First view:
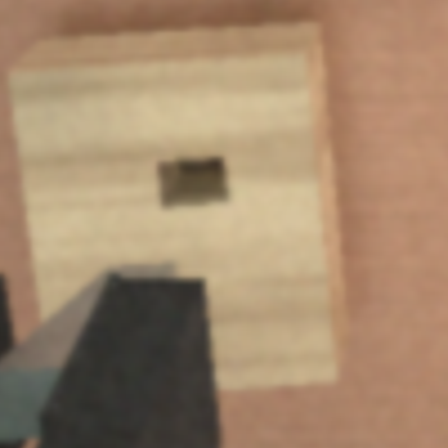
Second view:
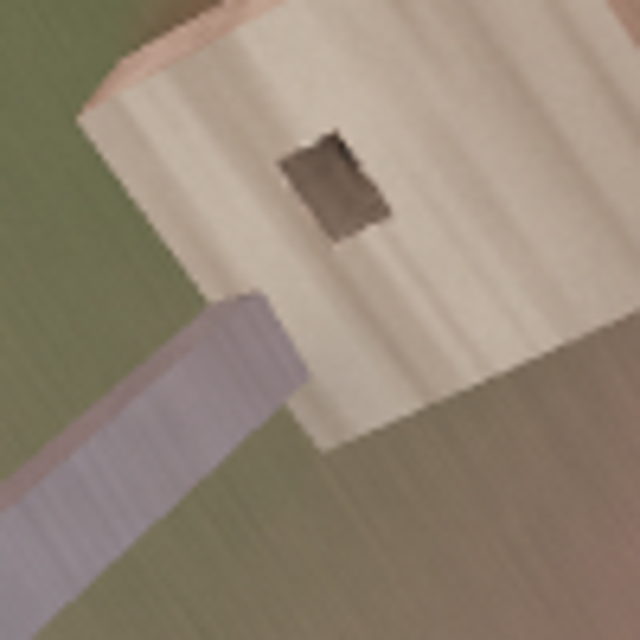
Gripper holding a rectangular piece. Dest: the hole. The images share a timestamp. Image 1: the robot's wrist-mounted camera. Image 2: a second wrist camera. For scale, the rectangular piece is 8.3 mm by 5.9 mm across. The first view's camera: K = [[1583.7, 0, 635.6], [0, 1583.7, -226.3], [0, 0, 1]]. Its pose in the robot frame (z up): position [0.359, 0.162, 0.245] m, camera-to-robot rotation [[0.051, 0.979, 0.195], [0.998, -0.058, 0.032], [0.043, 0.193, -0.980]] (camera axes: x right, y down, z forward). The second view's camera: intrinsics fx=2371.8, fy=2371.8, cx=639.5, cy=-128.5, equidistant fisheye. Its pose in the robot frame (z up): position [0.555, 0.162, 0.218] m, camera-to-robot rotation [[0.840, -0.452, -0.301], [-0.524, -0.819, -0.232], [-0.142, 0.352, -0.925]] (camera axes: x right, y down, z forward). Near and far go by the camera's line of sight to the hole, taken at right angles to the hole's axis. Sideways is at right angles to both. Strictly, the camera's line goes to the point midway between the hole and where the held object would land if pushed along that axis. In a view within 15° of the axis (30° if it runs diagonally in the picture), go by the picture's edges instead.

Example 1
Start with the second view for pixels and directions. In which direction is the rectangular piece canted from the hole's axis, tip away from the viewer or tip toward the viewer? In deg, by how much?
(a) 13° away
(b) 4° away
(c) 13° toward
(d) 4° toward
c
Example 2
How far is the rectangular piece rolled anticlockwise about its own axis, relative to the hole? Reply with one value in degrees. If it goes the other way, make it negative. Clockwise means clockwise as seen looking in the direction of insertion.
-3
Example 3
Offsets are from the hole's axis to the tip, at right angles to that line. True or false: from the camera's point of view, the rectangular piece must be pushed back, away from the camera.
True
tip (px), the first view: (143, 288)
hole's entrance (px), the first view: (191, 183)
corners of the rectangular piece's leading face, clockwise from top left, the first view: (108, 266), (177, 262), (177, 311), (107, 315)
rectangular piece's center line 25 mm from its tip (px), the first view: (105, 329)
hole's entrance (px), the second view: (333, 190)
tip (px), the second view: (262, 338)
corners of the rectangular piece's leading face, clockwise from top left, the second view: (214, 301), (261, 289), (312, 376), (264, 386)
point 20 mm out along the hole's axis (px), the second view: (273, 303)
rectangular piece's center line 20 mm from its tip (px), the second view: (110, 475)
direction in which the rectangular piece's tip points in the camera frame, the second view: [0.47, -0.38, 0.80]
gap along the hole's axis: 26.5 mm
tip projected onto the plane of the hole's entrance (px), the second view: (344, 185)
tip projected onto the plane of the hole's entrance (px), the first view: (192, 192)
